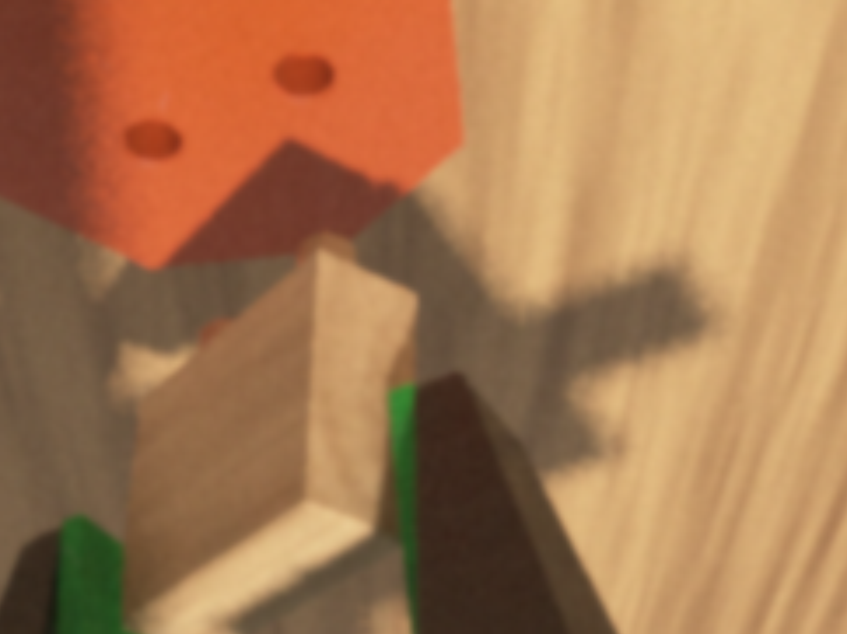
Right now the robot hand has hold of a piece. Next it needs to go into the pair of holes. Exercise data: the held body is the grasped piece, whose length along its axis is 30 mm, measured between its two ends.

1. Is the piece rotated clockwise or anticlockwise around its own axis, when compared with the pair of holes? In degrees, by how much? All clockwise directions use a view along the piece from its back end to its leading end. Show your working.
Across its leading end, its midline runs from [252, 281] to [296, 300]
Matched to the pair of holes, that would run from [261, 276] to [288, 304]
So it's rolled about 24° anticlockwise
So: Anticlockwise, 24°
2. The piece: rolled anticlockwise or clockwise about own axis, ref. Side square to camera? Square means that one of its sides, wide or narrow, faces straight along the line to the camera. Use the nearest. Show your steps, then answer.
Across its leading end, its midline runs from [252, 281] to [296, 300]
Square to the camera, that would run from [248, 288] to [301, 292]
So it's rolled about 32° clockwise
So: Clockwise
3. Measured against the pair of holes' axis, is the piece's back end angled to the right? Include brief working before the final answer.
Leading end at [274, 290]
30 mm back along its center line: [254, 588]
If it were straight, that would be at [268, 577]
The difference has a component of 14.0 px to the left
At about 12.39 px/mm, that's 14.0 / 12.39 = 1.1 mm
Its back end leans asin(1.1 / 30) = 2° that way, so its leading end points to the right
So: No
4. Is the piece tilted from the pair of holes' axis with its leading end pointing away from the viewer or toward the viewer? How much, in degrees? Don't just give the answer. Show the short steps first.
Leading end at [274, 290]
30 mm back along its center line: [254, 588]
If it were straight, that would be at [268, 577]
The difference has a component of 13.1 px away from the viewer
At about 6.23 px/mm, that's 13.1 / 6.23 = 2.1 mm
Its back end leans asin(2.1 / 30) = 4° that way, so its leading end points toward the viewer
So: Toward, 4°
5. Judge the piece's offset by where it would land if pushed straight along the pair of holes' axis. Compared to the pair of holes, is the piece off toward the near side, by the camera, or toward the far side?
Toward the far side, 9.0 mm.
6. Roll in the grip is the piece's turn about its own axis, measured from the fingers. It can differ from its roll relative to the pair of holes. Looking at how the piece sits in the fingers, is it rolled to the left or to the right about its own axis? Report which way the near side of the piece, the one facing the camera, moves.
Left
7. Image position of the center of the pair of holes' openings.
[226, 111]
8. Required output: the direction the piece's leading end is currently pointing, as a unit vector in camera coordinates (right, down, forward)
[0.03, -0.85, 0.52]
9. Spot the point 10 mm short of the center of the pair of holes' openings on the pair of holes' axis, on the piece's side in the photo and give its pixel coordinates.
[221, 189]
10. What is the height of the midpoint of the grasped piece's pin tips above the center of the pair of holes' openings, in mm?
13.9 mm
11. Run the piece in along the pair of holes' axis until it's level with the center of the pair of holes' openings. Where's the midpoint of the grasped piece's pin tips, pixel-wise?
[277, 181]
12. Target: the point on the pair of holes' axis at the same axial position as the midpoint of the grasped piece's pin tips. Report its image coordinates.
[219, 221]
